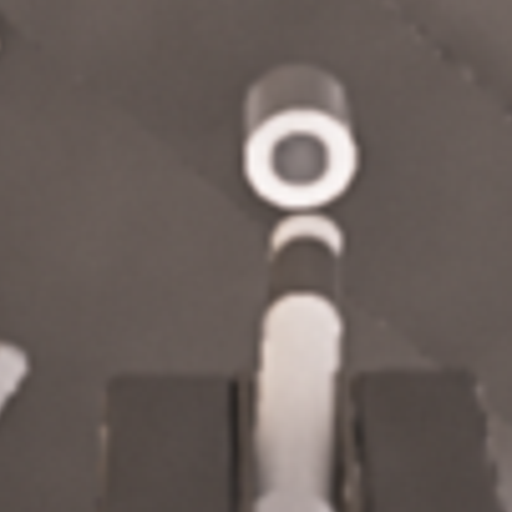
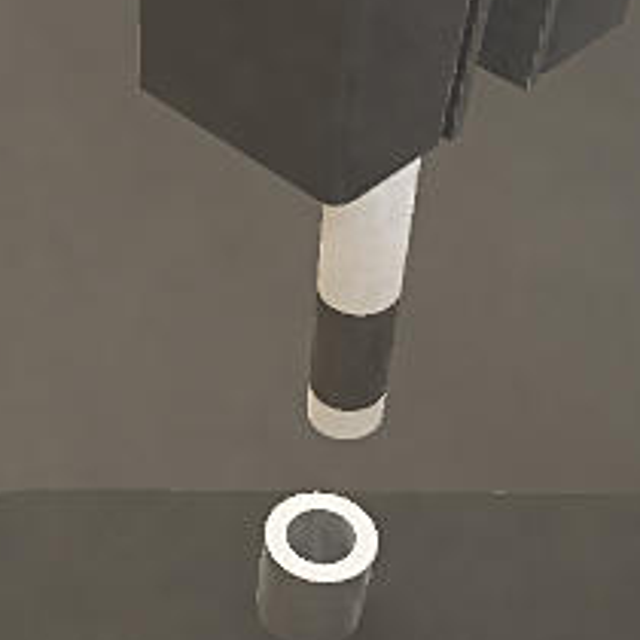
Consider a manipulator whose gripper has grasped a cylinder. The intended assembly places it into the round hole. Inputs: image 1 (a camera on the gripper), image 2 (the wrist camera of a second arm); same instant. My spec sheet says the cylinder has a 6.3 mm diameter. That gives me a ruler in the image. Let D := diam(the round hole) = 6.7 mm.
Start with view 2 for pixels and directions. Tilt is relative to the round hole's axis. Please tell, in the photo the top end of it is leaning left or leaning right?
left
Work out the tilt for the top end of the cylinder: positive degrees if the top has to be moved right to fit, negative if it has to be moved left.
+3°
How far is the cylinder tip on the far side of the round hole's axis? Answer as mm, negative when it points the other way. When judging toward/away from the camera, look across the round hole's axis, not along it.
0.0
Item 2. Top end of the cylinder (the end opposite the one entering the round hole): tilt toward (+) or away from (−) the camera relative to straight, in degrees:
3°
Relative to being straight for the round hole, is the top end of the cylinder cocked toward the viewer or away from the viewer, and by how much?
Toward the viewer, 3°
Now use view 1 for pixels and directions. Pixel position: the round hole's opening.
(300, 159)
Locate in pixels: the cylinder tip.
(307, 245)
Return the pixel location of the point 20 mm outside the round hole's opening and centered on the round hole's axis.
(308, 256)
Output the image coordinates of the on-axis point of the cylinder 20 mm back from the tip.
(300, 355)
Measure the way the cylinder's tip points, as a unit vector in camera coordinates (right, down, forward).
[0.05, -0.54, 0.84]
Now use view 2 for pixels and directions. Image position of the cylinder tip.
(344, 410)
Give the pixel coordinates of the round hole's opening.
(321, 536)
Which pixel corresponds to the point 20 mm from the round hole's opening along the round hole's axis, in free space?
(348, 393)
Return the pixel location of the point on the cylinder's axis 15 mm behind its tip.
(359, 284)
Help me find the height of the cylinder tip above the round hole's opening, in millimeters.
17.9 mm
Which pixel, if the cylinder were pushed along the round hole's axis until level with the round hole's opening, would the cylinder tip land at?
(320, 536)
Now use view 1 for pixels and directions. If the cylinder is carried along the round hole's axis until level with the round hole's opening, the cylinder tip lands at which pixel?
(300, 159)
